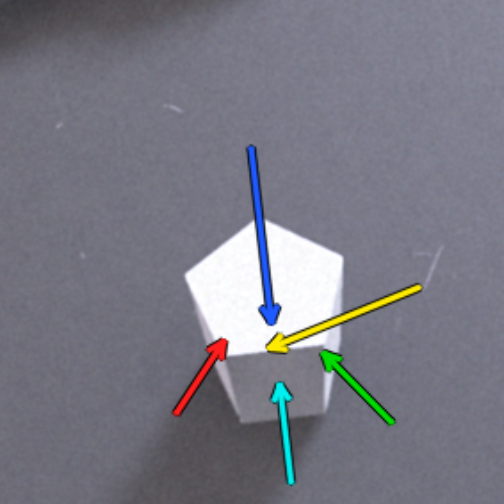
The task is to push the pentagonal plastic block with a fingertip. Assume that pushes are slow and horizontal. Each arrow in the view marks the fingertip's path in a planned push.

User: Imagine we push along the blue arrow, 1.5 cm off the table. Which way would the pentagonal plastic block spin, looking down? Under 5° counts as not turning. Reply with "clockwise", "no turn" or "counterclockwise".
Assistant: no turn
